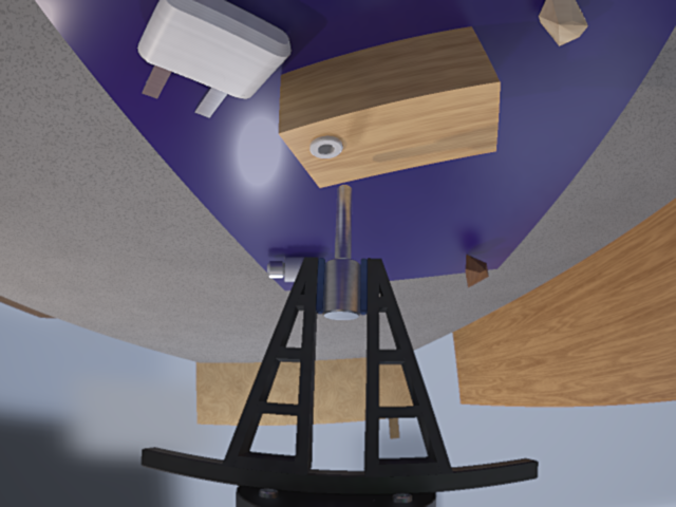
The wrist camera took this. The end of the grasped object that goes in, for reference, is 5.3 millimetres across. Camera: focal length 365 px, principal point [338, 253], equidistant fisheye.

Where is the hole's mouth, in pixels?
[326, 149]

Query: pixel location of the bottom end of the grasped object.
[344, 187]

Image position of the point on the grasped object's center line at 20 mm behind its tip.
[343, 238]

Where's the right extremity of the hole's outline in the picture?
[334, 149]

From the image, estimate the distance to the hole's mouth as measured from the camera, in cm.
12.3 cm

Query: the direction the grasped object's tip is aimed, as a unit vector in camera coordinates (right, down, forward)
[0.03, -0.91, 0.41]

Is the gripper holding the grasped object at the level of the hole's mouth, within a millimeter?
no

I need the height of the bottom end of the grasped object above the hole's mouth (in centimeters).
0.83 cm

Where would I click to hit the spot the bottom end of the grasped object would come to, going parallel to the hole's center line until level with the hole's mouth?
[342, 168]

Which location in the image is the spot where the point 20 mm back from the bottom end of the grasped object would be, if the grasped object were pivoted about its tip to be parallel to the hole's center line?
[349, 239]

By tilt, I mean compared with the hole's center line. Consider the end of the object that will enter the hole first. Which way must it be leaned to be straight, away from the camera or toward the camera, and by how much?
Toward the camera, 3°

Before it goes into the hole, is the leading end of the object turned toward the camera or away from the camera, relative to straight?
away

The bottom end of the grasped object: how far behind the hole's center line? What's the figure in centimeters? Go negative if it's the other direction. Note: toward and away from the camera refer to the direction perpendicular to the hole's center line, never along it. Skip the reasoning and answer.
1.16

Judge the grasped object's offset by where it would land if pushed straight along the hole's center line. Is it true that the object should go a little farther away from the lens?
No

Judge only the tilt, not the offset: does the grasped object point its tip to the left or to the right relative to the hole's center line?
right

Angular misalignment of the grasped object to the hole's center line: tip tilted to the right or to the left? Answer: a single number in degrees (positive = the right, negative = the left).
5
